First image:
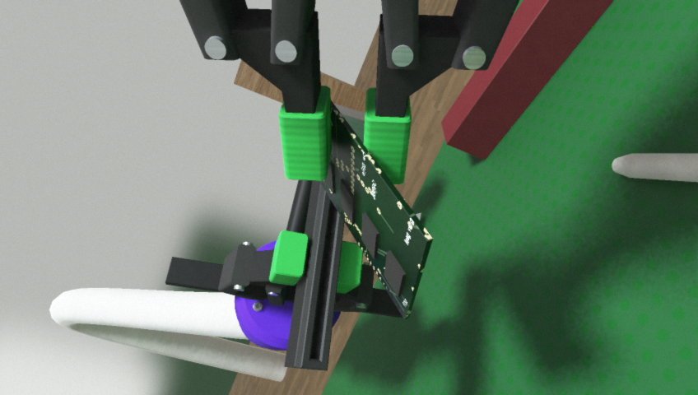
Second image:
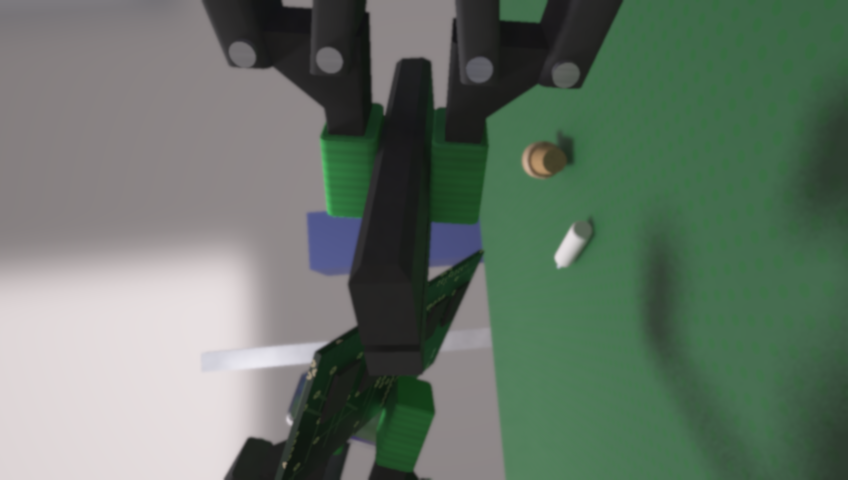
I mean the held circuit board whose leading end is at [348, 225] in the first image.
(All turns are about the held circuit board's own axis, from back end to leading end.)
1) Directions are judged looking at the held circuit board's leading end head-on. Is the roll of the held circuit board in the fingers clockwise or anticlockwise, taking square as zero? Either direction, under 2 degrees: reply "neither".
clockwise

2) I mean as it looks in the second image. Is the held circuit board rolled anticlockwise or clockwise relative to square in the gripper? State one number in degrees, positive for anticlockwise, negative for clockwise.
-31
